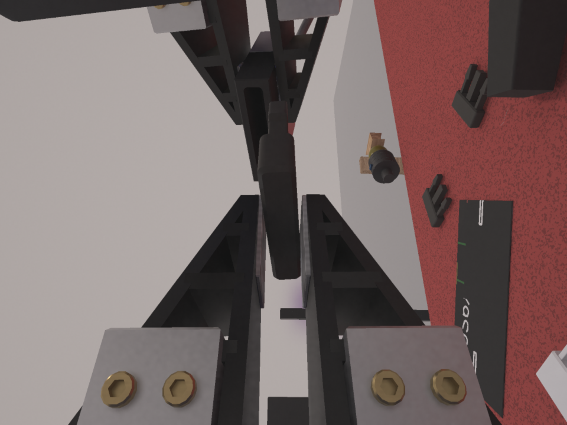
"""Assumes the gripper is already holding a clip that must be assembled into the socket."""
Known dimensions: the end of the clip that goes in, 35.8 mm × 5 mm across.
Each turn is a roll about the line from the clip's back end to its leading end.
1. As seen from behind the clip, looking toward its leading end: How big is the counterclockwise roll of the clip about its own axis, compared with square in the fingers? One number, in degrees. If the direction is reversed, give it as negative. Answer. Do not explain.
+4
